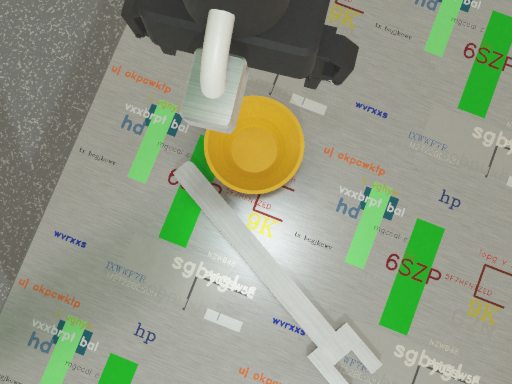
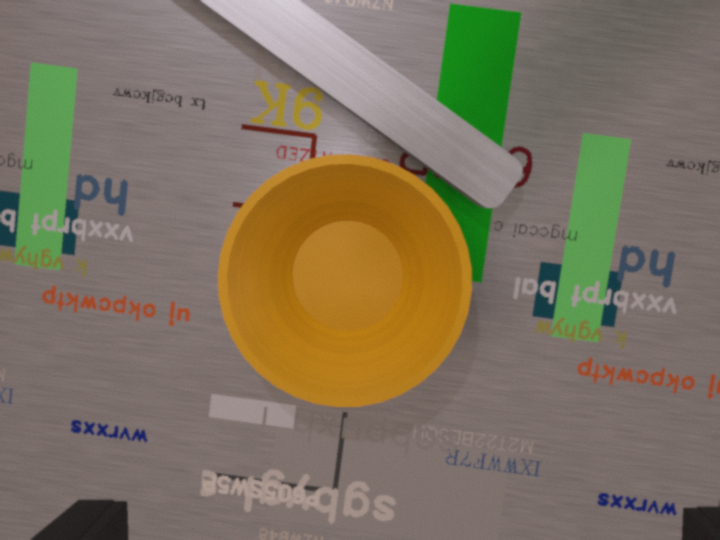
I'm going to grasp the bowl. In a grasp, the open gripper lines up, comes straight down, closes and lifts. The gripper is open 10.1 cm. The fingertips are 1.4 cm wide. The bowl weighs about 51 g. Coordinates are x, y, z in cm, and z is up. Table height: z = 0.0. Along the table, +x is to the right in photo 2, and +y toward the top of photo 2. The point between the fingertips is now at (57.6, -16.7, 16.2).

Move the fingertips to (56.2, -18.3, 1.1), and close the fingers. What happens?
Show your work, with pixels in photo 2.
Open fingertips: (232, 397) and (482, 399)
Their height above the table: 1.1 cm
Way in: clear.
The fingers overlap it by 1.8 cm from their tips.
They only catch its edge, so the first finger pushes it aside.
Answer: A finger catches its edge, and pushes it aside.
